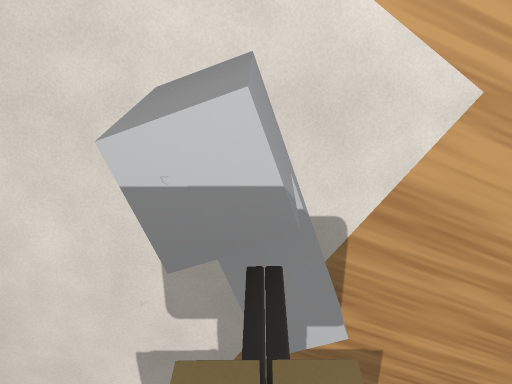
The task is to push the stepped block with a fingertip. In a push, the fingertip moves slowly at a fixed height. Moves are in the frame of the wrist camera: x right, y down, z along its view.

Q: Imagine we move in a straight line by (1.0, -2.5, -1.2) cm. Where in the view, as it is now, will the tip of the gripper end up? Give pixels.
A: (311, 203)

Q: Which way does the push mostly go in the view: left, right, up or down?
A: up

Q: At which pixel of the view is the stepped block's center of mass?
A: (245, 203)

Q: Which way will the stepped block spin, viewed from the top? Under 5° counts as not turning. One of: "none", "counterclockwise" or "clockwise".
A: counterclockwise
